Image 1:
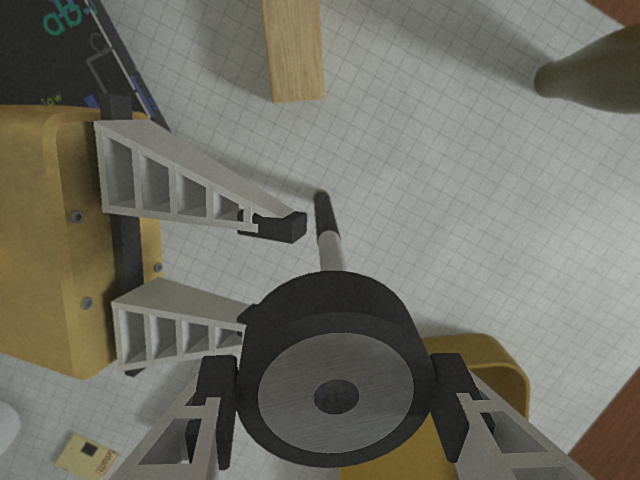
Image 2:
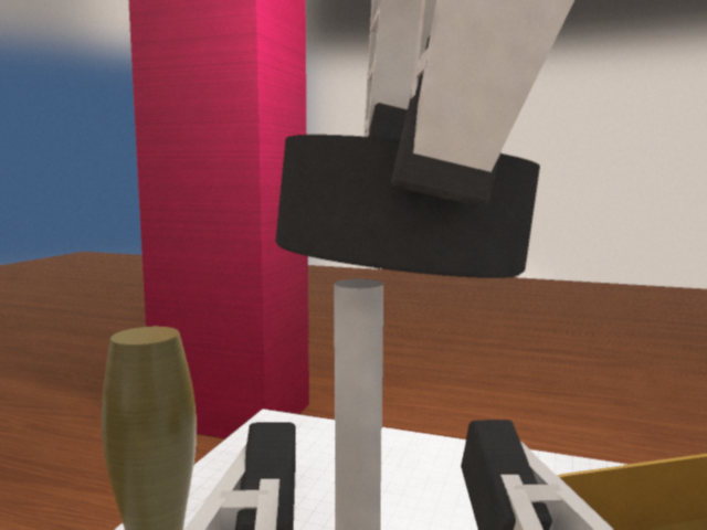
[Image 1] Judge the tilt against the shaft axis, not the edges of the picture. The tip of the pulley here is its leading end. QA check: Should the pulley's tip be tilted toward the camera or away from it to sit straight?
The tip should be tilted 7° away from the camera.

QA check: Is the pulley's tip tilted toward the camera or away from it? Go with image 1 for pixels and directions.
The tip is tilted 7° toward the camera.

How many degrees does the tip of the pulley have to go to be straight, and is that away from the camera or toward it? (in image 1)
7°, away from the camera

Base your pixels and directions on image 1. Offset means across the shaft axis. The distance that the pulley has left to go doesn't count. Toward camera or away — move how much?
6.6 mm toward the camera.

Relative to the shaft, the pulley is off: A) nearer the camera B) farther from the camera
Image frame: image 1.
B

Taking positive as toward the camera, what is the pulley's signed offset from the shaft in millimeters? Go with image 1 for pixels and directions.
-6.6 mm

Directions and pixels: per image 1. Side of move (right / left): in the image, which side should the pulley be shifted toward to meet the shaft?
Right

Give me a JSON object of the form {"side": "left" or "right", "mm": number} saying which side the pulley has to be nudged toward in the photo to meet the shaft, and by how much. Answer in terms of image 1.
{"side": "right", "mm": 4.7}
